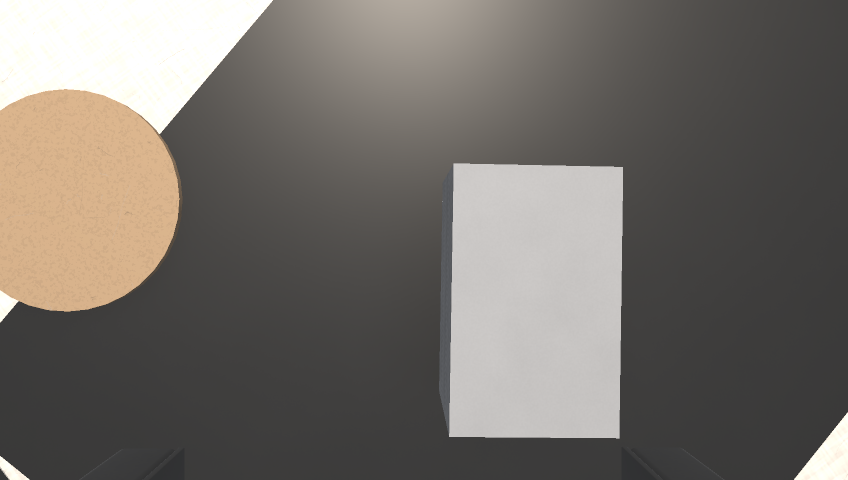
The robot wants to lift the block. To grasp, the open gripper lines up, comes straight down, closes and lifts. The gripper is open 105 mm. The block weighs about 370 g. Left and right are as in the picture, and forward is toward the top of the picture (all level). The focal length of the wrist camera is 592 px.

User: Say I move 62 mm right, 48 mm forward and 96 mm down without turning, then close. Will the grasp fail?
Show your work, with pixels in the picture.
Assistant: Open fingertips: [430, 258] and [687, 260]
Their height above the table: 41 mm
Way in: clear.
The fingers overlap it by 26 mm from their tips.
Width at the pads: 62 mm
Once gripped, the pads press on it head-on.
Weight: about 370 g
Center of mass: [519, 293], 14 mm horizontally from the middle of where it's gripped
The pads can hold that.
Answer: No

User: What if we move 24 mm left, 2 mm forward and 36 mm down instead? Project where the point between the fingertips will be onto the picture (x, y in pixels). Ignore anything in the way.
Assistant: [326, 419]

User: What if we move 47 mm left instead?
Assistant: [206, 472]

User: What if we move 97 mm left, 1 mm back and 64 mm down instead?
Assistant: [124, 405]

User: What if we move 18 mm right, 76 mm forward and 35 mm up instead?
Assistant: [502, 129]
